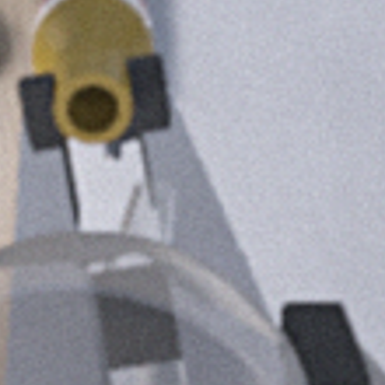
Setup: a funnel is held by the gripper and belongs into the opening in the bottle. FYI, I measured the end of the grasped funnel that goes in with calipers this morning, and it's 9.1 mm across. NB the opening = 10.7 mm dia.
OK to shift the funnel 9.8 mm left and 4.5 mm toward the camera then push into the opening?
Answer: Not yet. Tilt the funnel's back end 10° right, pivoting on its tip. Then make that move, and guide it straight in.
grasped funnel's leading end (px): (152, 197)
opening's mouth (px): (92, 109)
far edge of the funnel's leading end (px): (153, 216)
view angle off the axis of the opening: 22°
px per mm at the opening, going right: 5.0
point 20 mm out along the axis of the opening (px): (92, 153)
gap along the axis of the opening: 28.9 mm
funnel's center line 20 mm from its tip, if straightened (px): (161, 263)
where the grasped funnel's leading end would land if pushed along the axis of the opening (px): (143, 127)
